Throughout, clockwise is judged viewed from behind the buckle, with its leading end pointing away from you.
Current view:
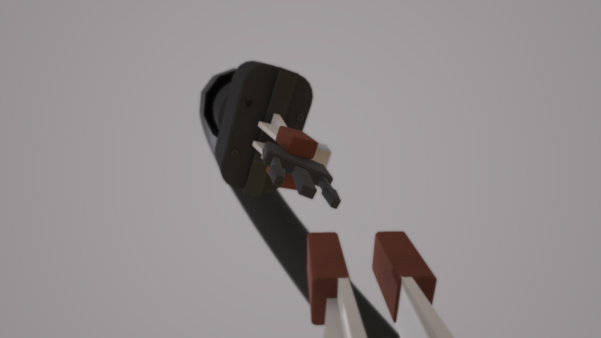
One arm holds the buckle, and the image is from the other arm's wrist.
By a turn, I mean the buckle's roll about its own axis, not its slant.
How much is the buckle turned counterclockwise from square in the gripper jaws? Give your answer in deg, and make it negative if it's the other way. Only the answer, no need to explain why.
7
